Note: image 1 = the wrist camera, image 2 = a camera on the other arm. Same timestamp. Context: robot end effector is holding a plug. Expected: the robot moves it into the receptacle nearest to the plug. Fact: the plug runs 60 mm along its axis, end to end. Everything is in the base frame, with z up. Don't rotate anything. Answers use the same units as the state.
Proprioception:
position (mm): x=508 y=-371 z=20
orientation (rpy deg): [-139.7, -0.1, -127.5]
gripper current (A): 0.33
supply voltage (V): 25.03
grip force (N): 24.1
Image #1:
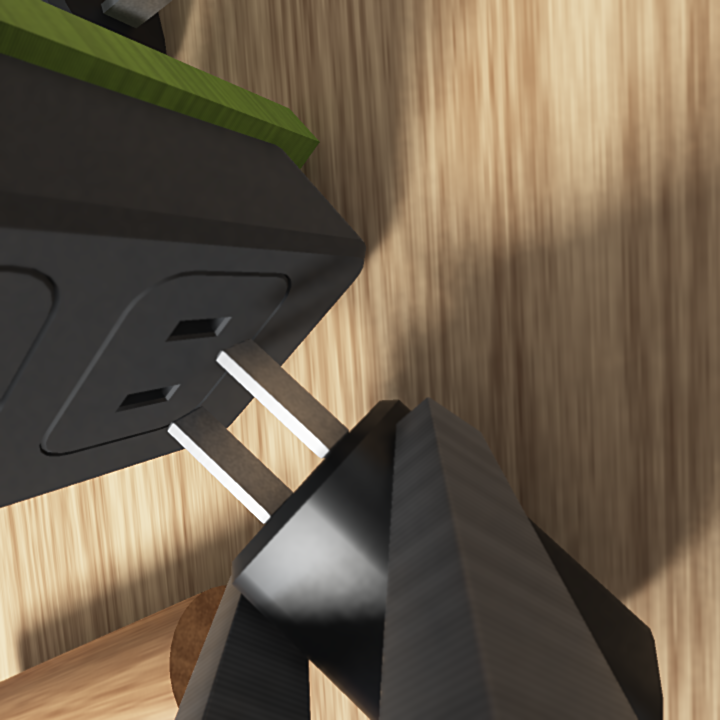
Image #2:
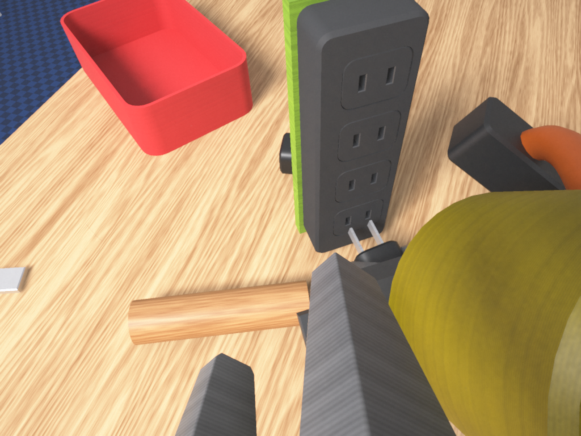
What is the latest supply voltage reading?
25.03 V
